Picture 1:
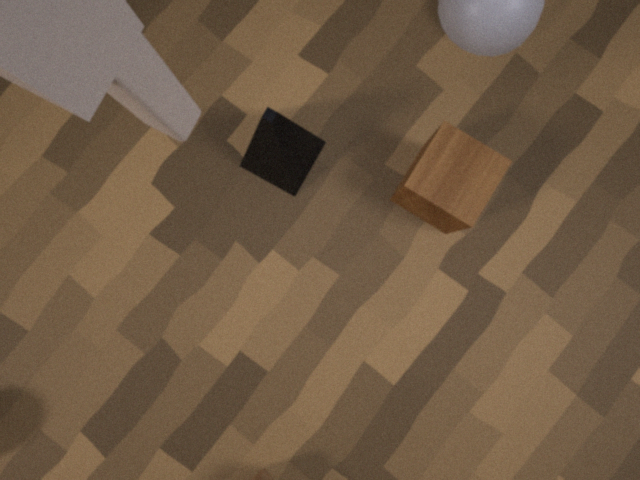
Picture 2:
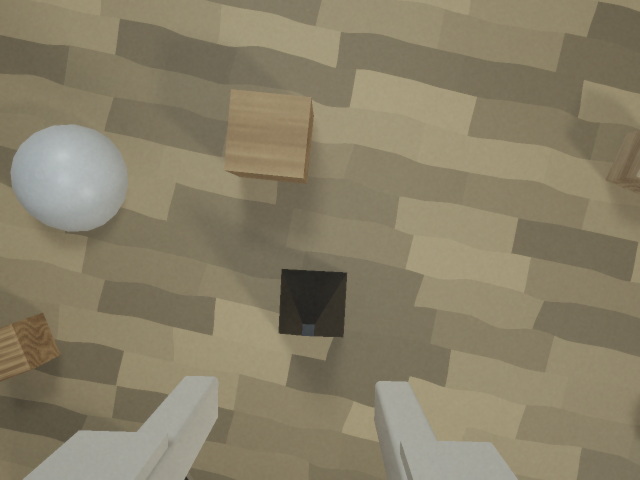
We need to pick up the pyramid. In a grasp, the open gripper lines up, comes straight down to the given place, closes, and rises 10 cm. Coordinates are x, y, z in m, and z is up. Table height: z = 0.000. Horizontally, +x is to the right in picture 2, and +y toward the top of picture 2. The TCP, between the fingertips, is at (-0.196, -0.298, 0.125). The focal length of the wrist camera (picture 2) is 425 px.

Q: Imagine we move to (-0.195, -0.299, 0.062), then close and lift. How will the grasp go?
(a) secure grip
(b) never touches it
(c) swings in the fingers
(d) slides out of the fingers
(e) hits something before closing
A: d

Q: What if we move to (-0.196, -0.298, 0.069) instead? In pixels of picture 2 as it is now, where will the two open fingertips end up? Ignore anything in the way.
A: (247, 349) and (362, 352)
